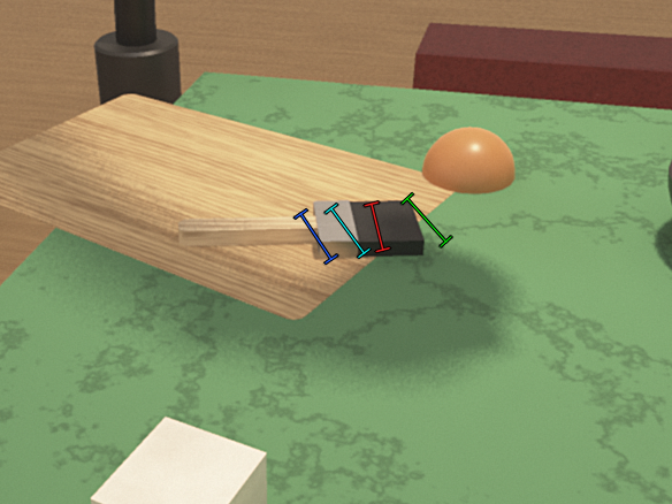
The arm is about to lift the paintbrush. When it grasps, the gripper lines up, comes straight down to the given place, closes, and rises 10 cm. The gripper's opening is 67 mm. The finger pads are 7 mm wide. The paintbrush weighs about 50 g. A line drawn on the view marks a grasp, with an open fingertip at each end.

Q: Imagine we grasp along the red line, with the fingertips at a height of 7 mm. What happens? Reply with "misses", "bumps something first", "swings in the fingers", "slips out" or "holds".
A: holds
